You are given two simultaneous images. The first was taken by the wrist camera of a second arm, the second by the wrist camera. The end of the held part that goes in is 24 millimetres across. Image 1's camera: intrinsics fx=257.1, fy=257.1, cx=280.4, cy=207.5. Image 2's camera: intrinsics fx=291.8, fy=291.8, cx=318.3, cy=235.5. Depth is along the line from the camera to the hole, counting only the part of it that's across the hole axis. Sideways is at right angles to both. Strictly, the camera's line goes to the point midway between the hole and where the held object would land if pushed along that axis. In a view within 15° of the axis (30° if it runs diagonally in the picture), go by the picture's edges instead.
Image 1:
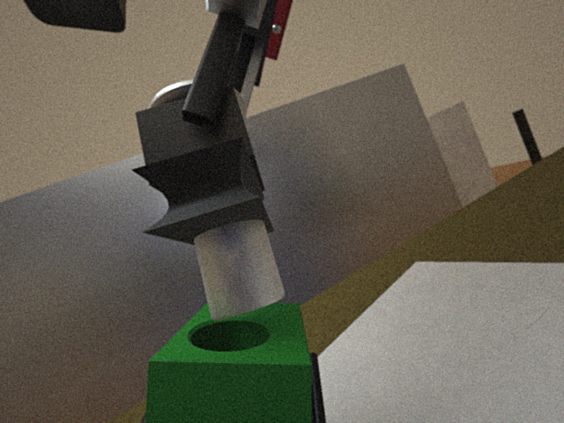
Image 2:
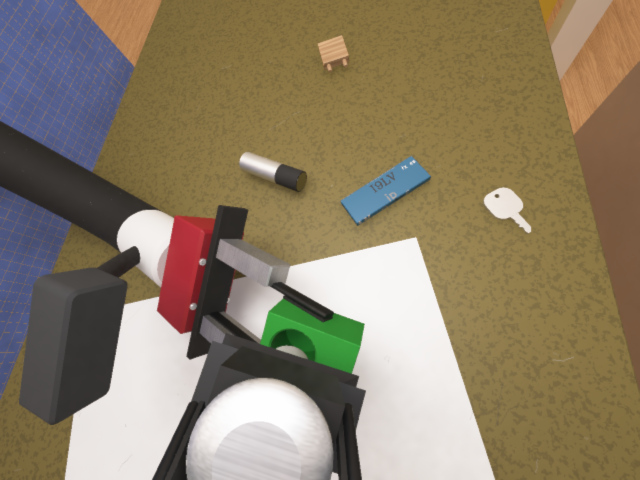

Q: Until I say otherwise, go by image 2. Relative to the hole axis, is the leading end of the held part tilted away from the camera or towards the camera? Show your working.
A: If it were straight, the held part would be seen about 36° from end-on
It's seen about 16° from end-on
Its rear end leans 36 - 16 = 20° towards the camera, so its leading end points away from the camera
=> Away
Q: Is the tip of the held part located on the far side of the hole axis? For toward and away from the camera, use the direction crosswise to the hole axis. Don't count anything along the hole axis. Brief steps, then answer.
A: Image 2: leading end at (287, 370), hole at (291, 353)
Image 1: leading end at (249, 307), hole at (231, 331)
Let g be the gap along the axis, d the offset away from image 2's camera, and s the offset to the right in image 2
s ≈ 2.5 mm
In image 2 it looks 7.8 mm out along the axis: 0.55 g + 0.84 d - 0.01 s = 7.8
In image 1 it looks 6.6 mm out along the axis: 0.93 g - 0.16 d + 0.33 s = 6.6
Solving: g = 7.0 mm, d = 4.7 mm
=> Yes
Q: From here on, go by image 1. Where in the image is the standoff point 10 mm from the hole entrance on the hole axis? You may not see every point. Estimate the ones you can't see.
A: (232, 298)
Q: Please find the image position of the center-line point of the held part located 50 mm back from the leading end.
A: (213, 167)
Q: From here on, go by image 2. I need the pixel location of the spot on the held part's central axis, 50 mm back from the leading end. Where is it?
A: (272, 416)
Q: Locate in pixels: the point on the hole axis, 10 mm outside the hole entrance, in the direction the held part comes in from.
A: (285, 363)
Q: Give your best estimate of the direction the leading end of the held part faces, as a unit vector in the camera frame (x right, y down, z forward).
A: [-0.01, 0.16, 0.99]
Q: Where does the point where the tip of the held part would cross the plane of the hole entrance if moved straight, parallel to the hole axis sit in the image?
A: (291, 363)
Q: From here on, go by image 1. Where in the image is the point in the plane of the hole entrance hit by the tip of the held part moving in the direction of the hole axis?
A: (249, 330)
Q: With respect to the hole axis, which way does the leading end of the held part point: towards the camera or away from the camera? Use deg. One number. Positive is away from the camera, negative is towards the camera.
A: -12
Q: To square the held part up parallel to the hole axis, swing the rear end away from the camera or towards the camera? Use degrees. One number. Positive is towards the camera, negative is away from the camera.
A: 12
